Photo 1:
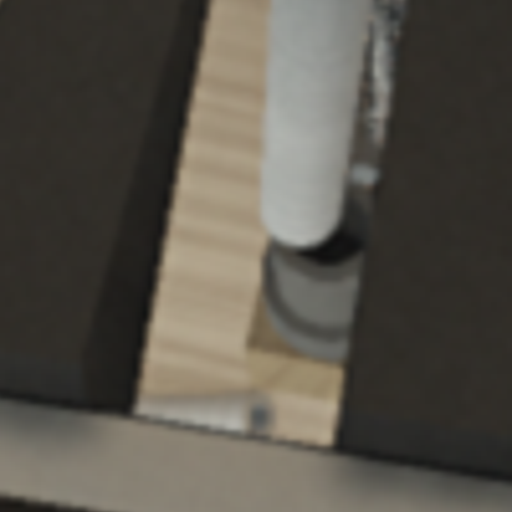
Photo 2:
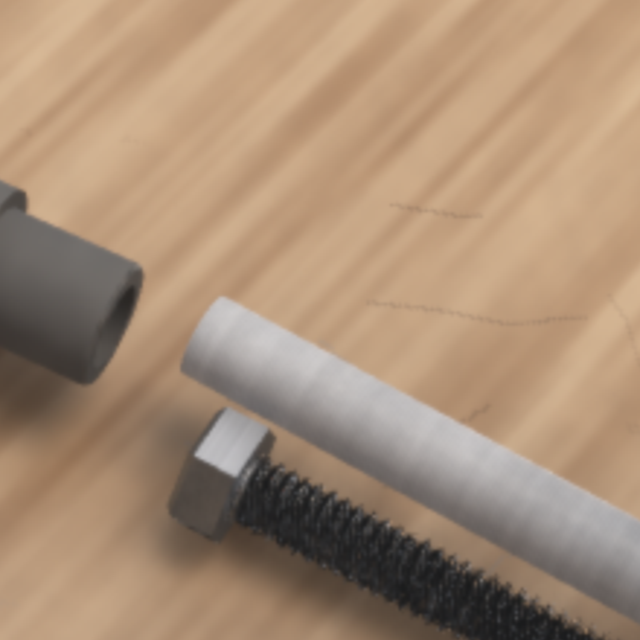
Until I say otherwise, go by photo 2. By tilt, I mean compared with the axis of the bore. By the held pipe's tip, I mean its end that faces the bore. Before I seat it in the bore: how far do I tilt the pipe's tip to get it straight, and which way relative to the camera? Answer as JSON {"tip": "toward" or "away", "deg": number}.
{"tip": "toward", "deg": 2.5}

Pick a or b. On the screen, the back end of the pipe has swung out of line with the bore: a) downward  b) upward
a

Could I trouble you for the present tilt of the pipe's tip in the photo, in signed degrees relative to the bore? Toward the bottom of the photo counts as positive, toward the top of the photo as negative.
-4.0°

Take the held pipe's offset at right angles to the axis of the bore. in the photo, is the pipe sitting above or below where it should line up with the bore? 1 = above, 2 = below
1
